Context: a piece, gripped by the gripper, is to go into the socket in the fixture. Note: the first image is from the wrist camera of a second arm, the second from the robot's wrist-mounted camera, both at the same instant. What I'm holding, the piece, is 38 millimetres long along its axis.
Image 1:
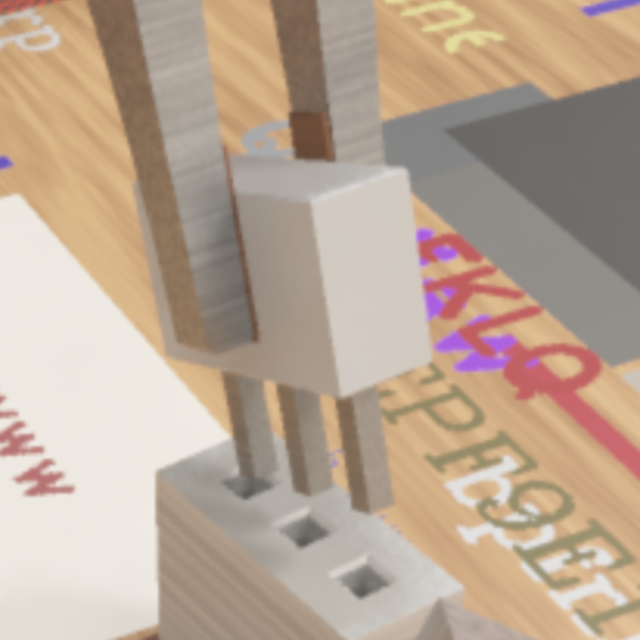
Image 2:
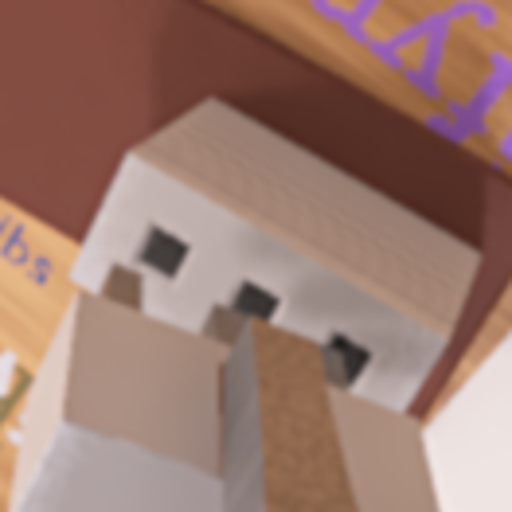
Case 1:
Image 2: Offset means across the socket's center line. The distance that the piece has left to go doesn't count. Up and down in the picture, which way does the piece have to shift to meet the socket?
Down
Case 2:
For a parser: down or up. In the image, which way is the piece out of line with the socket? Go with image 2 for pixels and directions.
up
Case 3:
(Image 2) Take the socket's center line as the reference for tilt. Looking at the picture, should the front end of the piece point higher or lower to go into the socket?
lower
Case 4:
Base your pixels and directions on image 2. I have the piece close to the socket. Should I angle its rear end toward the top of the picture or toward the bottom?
Top
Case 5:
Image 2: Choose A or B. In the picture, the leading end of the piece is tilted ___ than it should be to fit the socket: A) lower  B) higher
B
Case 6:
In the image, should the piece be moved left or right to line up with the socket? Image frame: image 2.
Right
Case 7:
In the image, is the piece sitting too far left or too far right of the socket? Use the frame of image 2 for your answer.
Left
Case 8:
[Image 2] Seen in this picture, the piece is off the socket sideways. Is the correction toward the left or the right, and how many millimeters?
Toward the right, 1.5 mm
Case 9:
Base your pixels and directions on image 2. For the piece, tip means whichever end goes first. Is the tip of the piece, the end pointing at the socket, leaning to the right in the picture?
No
